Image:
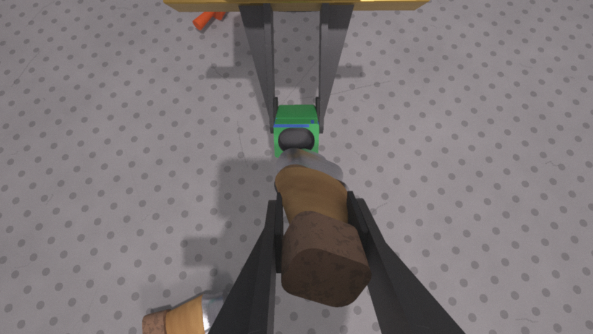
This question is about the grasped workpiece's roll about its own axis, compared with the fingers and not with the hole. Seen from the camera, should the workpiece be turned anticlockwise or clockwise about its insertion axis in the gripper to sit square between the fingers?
Anticlockwise

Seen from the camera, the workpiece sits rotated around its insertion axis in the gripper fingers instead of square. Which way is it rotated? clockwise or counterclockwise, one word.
clockwise

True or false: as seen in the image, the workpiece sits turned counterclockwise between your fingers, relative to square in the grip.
False

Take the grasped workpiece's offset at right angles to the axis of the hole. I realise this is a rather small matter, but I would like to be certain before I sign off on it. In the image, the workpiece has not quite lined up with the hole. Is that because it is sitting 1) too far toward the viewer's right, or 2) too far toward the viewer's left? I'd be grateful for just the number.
1

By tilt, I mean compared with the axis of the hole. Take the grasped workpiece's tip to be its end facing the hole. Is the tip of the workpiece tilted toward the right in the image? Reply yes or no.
no

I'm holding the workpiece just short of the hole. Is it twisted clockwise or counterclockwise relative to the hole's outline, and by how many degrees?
Clockwise, 25 degrees.

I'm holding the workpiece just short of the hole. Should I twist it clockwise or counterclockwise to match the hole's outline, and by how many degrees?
Counterclockwise, 25 degrees.

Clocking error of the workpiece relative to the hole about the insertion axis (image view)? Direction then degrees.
CW 25 deg
